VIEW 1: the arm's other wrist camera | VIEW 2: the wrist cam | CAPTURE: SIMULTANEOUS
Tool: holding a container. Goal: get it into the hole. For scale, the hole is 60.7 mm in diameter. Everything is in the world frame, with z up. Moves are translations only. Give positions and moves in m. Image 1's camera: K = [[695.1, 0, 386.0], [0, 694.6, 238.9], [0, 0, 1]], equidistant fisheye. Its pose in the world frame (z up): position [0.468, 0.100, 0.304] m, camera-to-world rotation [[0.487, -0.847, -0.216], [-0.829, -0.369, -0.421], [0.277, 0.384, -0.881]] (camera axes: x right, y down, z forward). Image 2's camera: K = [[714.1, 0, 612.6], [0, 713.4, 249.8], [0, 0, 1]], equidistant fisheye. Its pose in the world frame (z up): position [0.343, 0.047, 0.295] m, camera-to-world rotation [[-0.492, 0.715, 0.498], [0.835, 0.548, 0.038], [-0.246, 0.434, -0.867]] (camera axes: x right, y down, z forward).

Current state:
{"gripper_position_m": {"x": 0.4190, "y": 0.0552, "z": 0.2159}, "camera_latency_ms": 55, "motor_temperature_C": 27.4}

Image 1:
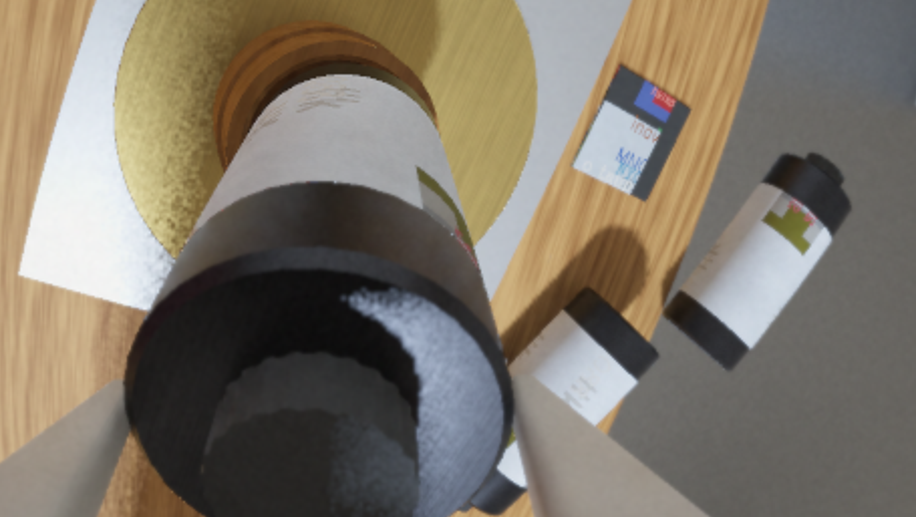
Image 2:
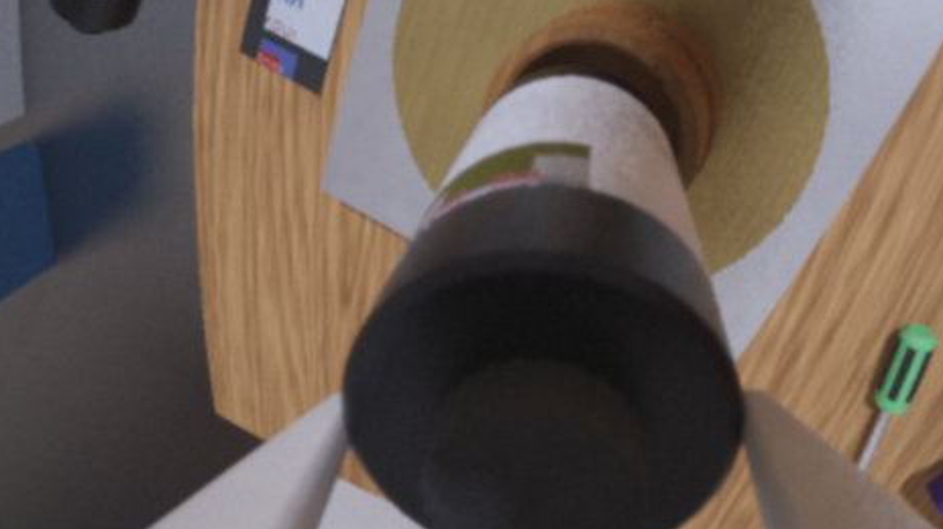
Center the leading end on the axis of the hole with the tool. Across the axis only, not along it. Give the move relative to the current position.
{"x": -0.0024, "y": -0.0013, "z": 0.0000}
